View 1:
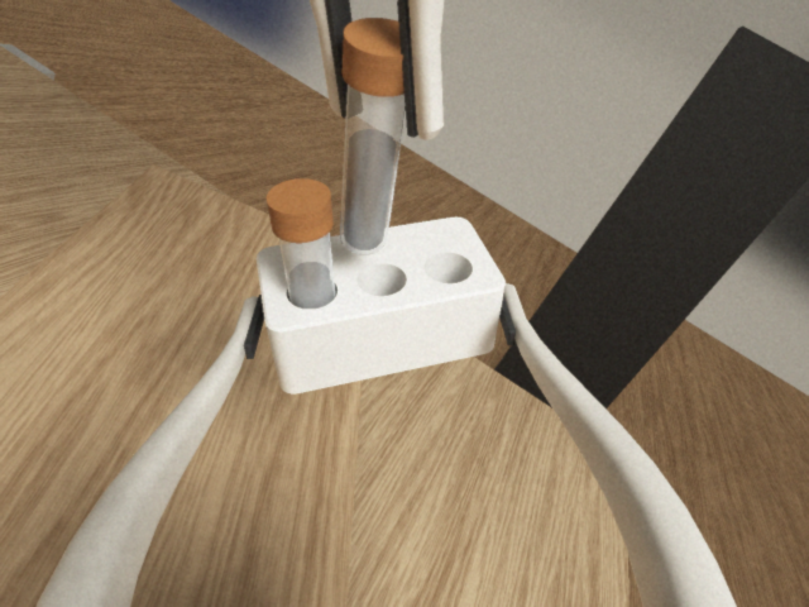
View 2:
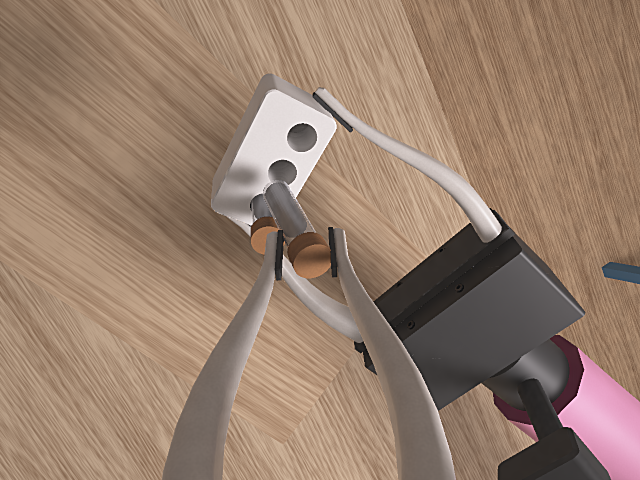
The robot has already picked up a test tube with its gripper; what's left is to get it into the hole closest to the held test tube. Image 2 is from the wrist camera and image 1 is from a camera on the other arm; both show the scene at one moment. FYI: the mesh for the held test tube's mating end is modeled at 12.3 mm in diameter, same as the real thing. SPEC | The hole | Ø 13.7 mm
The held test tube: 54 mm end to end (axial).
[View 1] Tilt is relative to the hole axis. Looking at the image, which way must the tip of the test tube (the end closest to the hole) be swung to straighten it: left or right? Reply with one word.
right

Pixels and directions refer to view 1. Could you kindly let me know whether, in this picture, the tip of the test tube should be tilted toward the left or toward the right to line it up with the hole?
The tip should be tilted toward the right.

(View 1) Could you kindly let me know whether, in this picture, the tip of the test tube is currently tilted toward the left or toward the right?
The tip is tilted toward the left.

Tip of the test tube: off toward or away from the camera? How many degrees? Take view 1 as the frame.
Away, 8°

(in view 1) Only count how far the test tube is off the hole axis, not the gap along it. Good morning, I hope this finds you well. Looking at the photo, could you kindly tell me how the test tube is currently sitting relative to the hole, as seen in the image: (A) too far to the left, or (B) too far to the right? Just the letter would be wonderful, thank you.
A

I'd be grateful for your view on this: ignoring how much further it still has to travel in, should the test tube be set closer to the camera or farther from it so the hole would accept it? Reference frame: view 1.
closer

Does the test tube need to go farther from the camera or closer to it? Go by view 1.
Closer to the camera, by 2 mm.
